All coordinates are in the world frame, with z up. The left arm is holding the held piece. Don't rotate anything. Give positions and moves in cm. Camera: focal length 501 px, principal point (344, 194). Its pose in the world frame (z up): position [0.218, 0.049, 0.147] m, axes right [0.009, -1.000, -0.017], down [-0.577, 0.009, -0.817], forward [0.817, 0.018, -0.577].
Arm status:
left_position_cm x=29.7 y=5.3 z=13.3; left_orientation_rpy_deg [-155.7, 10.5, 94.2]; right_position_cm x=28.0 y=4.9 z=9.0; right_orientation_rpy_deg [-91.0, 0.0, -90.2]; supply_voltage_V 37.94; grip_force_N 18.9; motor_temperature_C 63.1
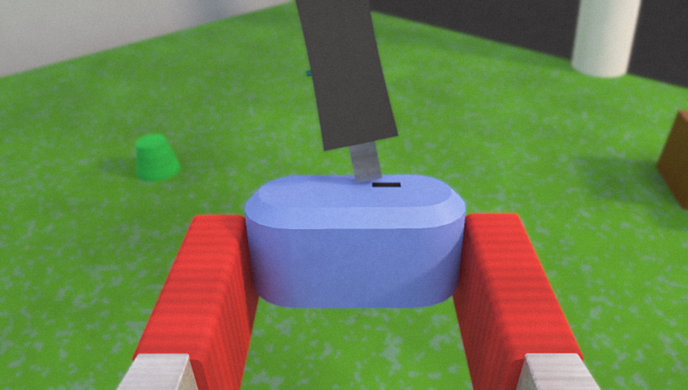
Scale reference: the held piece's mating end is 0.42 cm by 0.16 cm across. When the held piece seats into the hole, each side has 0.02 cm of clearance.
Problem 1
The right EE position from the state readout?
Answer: x=28.0 y=4.9 z=9.0
